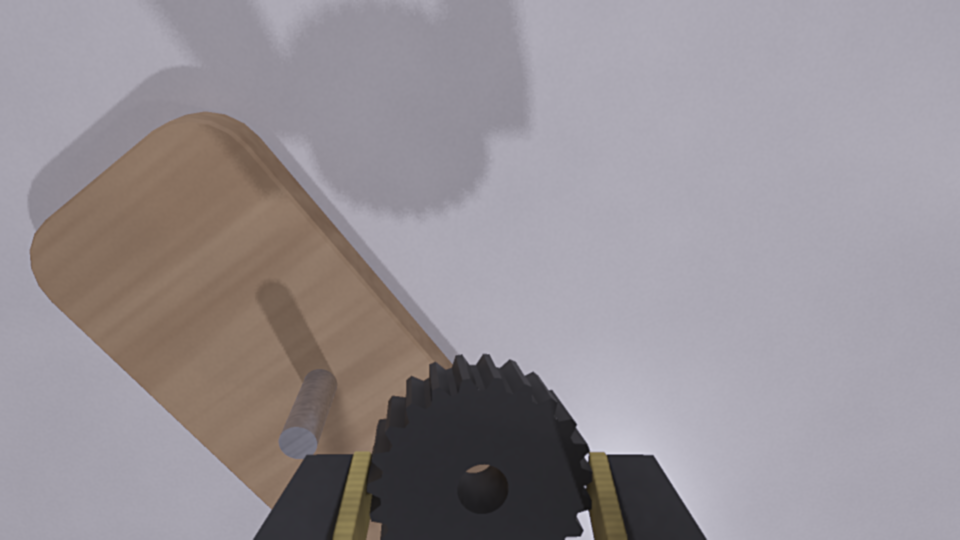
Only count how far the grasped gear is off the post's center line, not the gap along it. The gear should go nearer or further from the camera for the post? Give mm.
Further, 11.2 mm.

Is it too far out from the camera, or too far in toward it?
Too far in toward the camera, 11.2 mm.

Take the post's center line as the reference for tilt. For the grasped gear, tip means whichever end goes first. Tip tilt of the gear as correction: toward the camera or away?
As correction, the tip should be tilted 15° toward the camera.

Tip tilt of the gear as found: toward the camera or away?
As found, the tip is tilted 15° away from the camera.

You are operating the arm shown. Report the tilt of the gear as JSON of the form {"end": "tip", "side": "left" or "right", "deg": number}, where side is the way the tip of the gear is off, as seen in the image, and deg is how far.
{"end": "tip", "side": "left", "deg": 2}

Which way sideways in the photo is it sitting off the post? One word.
right

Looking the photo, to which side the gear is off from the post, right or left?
Right

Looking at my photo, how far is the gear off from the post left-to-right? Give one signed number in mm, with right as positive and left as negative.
+27.3 mm
